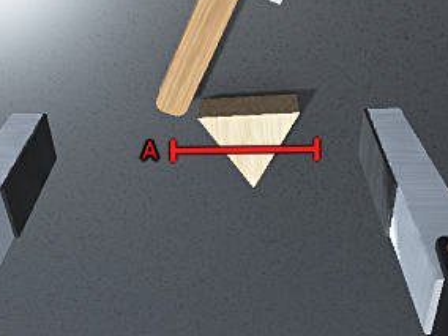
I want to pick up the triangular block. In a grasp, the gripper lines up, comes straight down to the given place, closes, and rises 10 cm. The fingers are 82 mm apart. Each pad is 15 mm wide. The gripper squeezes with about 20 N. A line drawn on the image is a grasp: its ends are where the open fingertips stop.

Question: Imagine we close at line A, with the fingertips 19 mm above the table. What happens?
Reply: A finger catches its edge, and pushes it aside.
